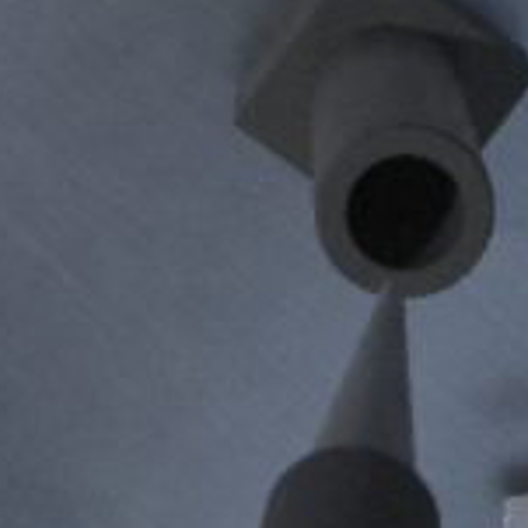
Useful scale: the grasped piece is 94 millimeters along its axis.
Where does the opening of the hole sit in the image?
(405, 213)
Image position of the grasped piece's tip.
(392, 290)
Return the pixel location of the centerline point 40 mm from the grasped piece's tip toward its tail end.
(356, 498)
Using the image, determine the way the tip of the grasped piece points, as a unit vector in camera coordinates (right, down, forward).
[0.08, -0.38, 0.92]
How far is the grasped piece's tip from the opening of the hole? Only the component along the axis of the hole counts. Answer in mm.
Hard to tell when looking along the axis: roughly 8 to 31 mm. A side view would settle it.
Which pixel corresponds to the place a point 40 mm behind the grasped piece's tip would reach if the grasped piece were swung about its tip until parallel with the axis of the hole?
(416, 460)
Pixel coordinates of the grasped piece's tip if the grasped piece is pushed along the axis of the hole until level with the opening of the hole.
(386, 244)
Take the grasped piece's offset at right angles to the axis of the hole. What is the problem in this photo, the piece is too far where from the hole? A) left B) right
A
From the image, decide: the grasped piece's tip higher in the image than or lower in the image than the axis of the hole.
lower
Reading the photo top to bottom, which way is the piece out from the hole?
Toward the bottom
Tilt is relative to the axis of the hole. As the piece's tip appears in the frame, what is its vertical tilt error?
Tip tilted up
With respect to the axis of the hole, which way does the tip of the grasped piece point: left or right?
right
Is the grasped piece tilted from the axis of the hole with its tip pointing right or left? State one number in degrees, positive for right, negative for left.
6
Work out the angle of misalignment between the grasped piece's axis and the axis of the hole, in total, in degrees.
7°
